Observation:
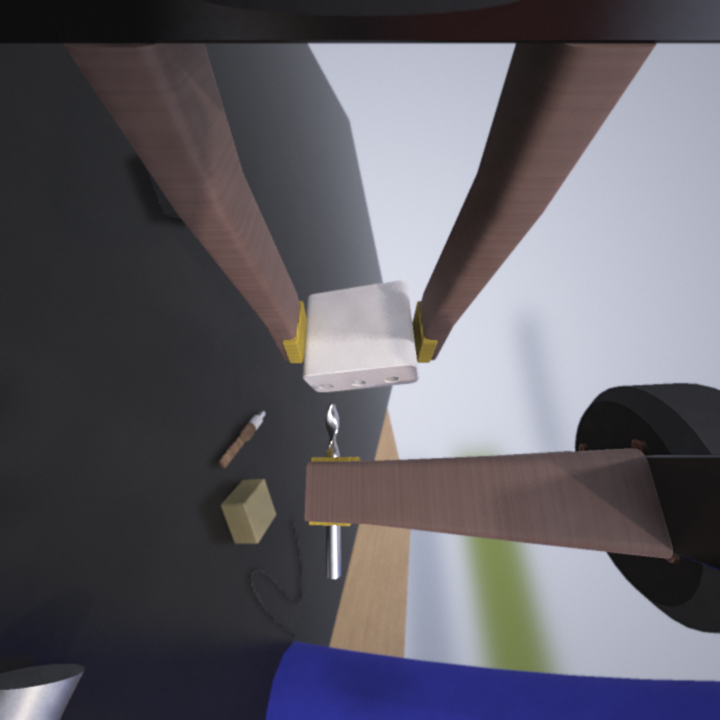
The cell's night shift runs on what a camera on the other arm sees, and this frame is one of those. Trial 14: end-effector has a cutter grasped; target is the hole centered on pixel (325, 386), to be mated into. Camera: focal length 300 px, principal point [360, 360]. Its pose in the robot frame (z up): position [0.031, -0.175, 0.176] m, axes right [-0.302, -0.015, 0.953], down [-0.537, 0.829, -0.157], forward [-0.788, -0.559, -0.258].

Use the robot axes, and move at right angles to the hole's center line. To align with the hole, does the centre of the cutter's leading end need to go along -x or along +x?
-x

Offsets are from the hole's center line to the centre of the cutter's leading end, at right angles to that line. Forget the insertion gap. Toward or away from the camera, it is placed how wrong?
Too much toward the camera

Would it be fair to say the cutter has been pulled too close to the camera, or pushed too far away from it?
pulled

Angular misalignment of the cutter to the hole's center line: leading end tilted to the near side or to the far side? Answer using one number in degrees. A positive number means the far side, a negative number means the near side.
-17

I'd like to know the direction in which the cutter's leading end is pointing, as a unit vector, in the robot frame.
[0.41, -0.91, 0.09]

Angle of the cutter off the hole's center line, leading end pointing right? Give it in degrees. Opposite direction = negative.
-2

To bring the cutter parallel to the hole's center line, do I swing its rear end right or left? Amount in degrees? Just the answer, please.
2° left

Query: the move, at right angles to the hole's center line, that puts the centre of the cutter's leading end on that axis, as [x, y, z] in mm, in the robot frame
[-9.0, -1.4, -7.1]

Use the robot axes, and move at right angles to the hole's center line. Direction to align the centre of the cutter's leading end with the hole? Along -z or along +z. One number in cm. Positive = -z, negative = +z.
0.71
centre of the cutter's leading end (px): [332, 404]
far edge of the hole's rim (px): [325, 388]
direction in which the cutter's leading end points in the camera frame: [-0.02, -0.99, 0.16]
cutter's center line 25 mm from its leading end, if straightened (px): [331, 468]
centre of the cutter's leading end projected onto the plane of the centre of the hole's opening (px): [332, 377]
